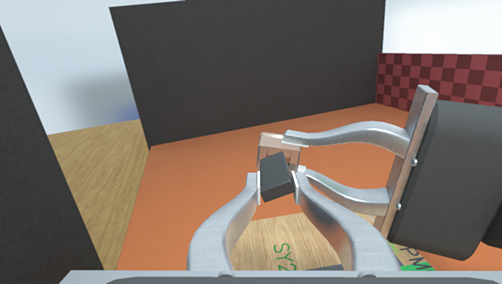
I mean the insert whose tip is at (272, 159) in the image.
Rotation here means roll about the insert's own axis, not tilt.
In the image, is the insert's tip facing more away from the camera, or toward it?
away
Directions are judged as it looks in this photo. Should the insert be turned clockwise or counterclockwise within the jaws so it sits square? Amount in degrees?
clockwise, 22°
